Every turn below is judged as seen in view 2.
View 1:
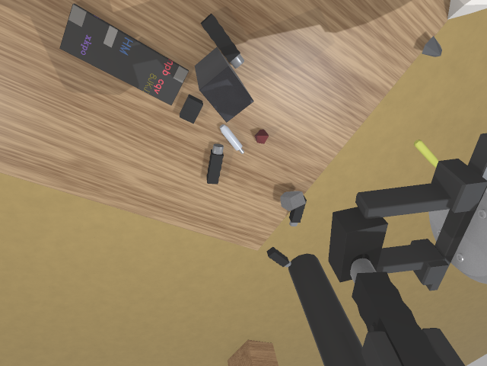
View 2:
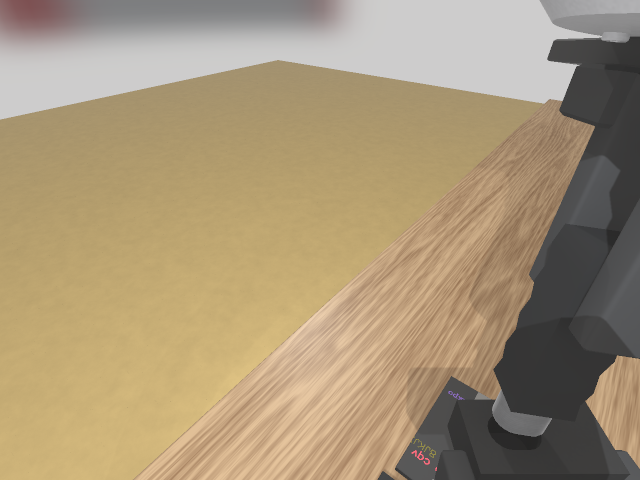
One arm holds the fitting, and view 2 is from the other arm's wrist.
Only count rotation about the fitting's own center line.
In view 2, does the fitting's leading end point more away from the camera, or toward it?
Away
